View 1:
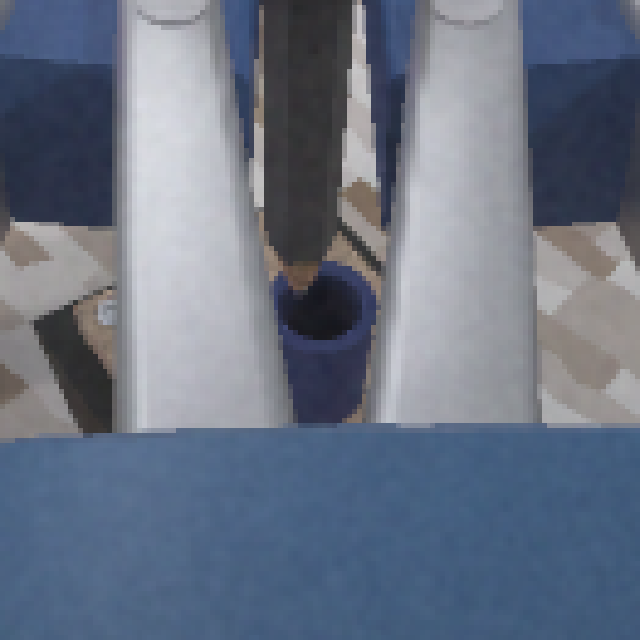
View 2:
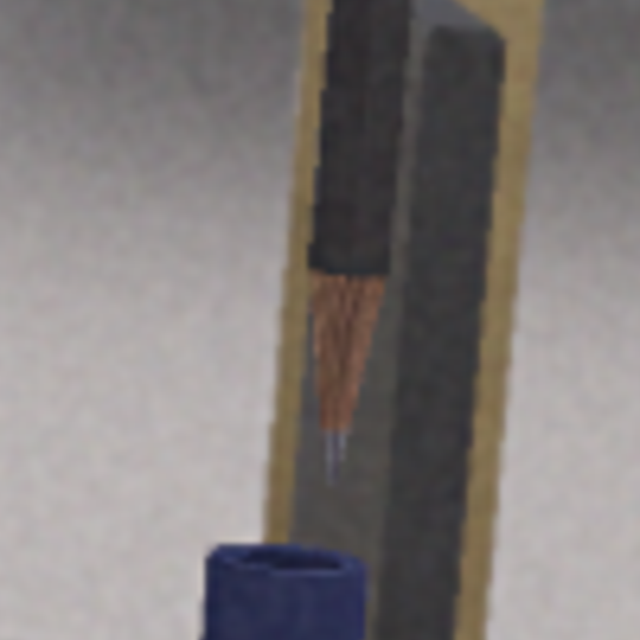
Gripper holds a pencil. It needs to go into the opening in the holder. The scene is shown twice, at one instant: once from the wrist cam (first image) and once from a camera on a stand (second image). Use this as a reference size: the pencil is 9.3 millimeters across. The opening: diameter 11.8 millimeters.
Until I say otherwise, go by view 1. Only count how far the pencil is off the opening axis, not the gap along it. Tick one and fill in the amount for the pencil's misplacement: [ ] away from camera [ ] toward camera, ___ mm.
Toward camera, 1.9 mm
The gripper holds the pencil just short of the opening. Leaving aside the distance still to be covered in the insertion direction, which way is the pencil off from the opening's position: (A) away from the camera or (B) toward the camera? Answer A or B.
B
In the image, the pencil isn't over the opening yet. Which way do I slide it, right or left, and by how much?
Right, 3.1 mm
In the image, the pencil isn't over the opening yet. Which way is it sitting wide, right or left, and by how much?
Left, 3.1 mm
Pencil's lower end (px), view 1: [299, 296]
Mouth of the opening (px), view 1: [320, 305]
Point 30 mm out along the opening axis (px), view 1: [325, 229]
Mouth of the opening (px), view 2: [288, 558]
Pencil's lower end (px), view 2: [330, 482]
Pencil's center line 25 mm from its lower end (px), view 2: [350, 244]
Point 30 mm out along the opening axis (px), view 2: [311, 273]
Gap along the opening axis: 8.4 mm
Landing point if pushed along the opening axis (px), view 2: [323, 562]
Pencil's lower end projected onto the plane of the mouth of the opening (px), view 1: [298, 315]
